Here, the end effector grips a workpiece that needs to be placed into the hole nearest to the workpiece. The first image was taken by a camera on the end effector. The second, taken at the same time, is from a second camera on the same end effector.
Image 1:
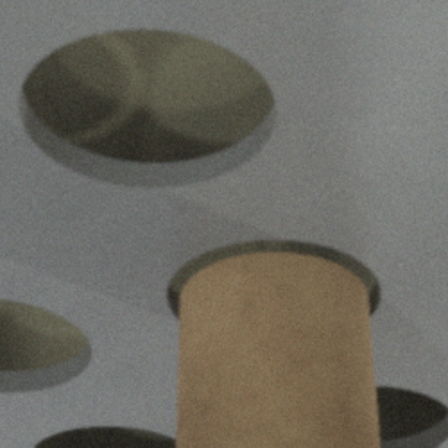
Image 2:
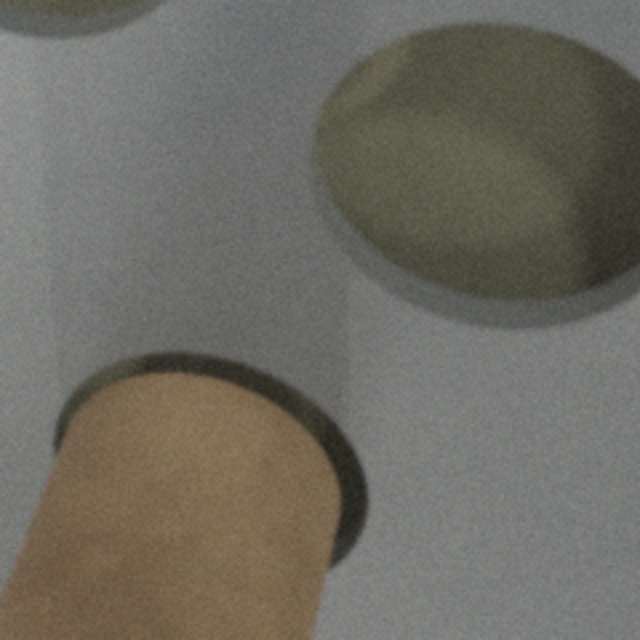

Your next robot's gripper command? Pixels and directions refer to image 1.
It's lined up and straight, so slide it straight in.
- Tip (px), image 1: (273, 302)
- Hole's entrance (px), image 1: (273, 297)
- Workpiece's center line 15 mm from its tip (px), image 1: (276, 423)
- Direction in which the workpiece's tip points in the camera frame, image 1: [0.02, -0.74, 0.67]
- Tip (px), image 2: (199, 482)
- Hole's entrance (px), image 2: (207, 476)
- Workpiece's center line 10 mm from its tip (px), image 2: (169, 578)
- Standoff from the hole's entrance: 0 mm
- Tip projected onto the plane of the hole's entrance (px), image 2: (200, 480)
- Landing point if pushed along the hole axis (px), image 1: (273, 301)
